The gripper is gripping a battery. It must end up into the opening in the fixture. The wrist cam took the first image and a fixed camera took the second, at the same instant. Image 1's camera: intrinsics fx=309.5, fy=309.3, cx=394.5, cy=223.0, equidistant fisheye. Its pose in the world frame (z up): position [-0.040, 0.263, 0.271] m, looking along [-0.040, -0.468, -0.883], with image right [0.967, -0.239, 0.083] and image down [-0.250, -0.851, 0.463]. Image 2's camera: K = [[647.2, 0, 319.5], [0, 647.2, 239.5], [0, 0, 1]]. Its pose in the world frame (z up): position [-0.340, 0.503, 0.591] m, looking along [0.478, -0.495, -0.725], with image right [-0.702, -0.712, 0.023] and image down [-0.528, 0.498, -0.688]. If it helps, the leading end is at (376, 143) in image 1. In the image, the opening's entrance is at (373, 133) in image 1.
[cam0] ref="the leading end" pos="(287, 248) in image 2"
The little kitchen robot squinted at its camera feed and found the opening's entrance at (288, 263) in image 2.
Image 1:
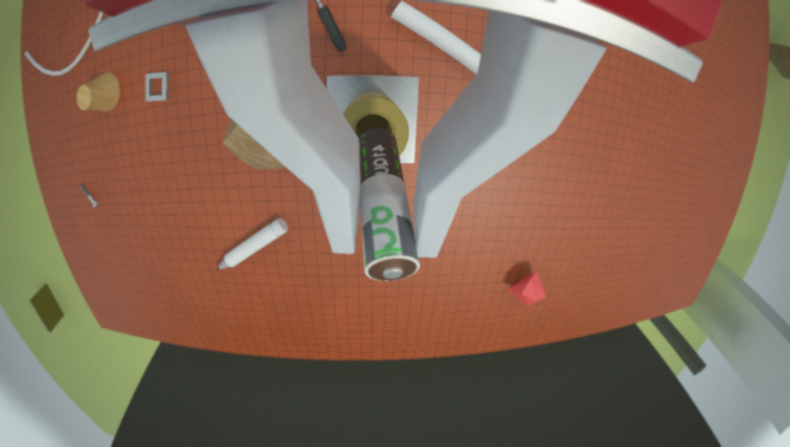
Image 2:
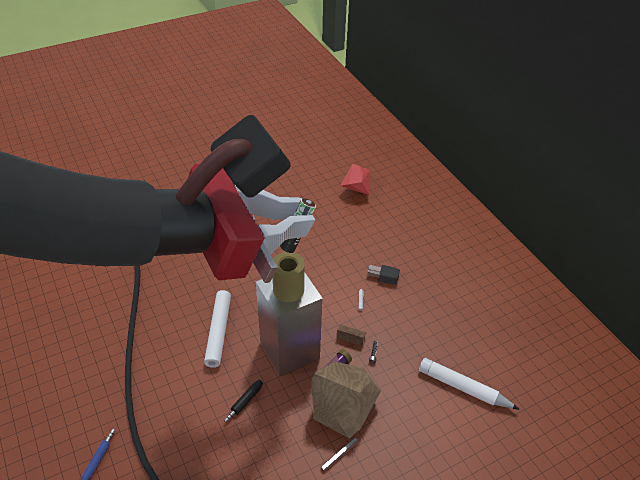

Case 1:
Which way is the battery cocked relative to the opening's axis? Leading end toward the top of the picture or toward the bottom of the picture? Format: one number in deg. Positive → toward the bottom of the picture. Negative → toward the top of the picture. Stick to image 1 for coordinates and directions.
-27

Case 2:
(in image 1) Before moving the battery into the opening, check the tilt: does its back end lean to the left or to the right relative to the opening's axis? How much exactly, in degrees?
Right, 3°

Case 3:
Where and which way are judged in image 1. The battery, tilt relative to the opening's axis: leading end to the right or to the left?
Left
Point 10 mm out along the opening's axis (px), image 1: (373, 138)
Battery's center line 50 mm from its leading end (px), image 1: (392, 270)
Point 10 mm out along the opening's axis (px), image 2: (288, 256)
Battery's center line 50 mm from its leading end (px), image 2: (308, 202)
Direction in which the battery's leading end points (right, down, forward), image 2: [-0.39, 0.80, 0.45]
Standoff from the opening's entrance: 20 mm
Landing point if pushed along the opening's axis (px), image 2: (287, 263)
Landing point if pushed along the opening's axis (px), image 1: (375, 132)

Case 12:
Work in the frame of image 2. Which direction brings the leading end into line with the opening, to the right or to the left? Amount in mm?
Right, 1 mm
